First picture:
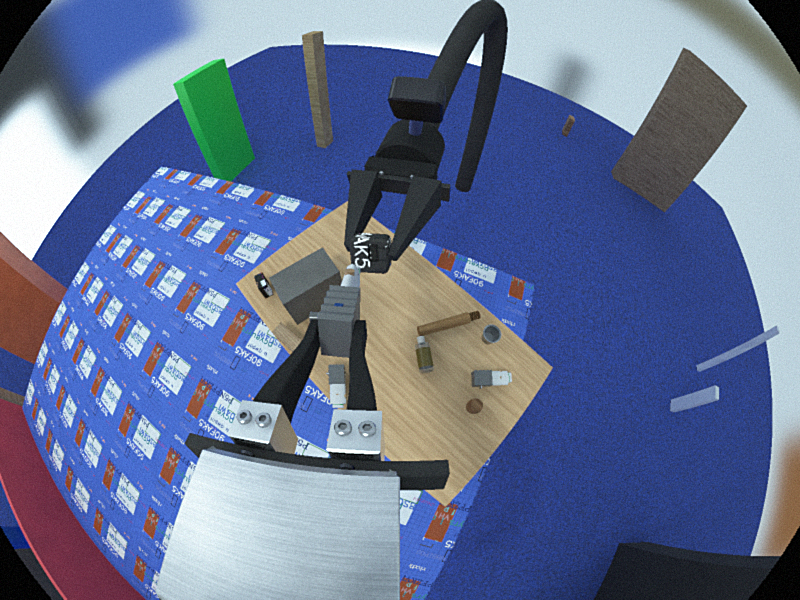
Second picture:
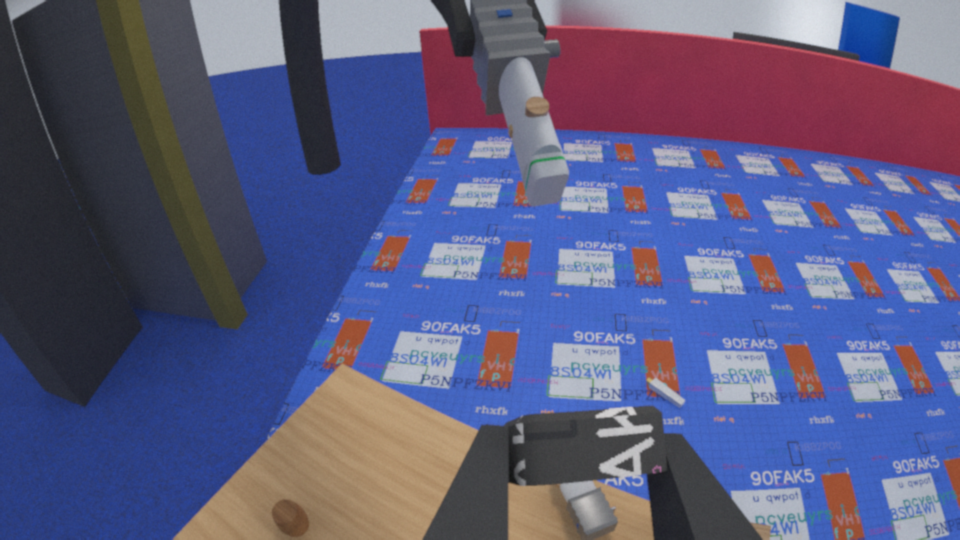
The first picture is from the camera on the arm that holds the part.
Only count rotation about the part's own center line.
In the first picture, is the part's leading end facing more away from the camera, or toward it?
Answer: Away

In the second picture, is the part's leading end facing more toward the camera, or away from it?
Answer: Toward

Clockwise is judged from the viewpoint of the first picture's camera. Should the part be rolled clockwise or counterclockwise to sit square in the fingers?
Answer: Counterclockwise
